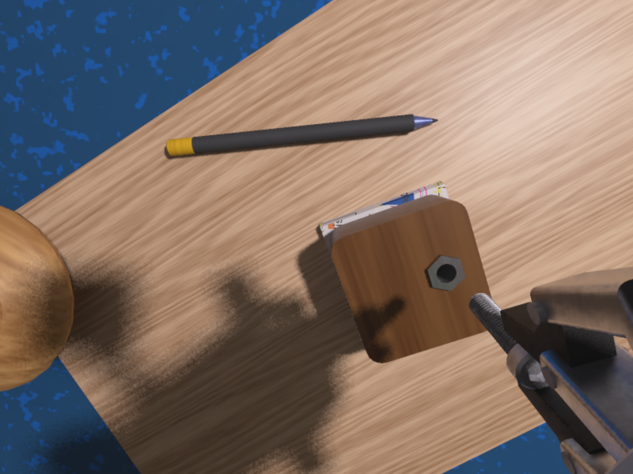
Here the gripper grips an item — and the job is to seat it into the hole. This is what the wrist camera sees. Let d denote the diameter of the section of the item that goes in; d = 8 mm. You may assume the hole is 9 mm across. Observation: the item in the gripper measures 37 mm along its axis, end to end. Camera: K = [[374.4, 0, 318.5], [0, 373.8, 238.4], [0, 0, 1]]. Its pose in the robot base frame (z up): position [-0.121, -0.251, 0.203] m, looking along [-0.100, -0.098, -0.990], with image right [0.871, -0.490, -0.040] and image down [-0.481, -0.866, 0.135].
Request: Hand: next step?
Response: Tilt the item's tail end 2° left and 7° up in the image, pivoting on its tip. Shift the item 0.6 mm right and 1.0 mm down in the image. Then slide it straight in.

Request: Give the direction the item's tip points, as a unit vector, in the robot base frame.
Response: [0.04, 0.20, -0.98]

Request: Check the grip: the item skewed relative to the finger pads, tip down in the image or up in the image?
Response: Up

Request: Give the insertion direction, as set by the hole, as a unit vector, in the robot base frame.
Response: [0.01, 0.07, -1.00]

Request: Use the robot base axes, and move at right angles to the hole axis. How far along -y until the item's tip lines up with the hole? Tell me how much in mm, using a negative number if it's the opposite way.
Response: 1.1

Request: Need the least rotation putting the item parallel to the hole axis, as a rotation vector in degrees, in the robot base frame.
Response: [-7, 1, 0]

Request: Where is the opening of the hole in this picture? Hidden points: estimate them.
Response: x=446, y=273

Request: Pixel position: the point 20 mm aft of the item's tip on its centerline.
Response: x=507, y=334

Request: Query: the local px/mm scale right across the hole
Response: 2.2

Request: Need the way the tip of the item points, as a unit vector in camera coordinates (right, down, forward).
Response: [-0.03, -0.32, 0.95]

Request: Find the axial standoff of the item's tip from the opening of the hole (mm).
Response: 37.8

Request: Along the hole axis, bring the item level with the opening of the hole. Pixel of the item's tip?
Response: x=445, y=271
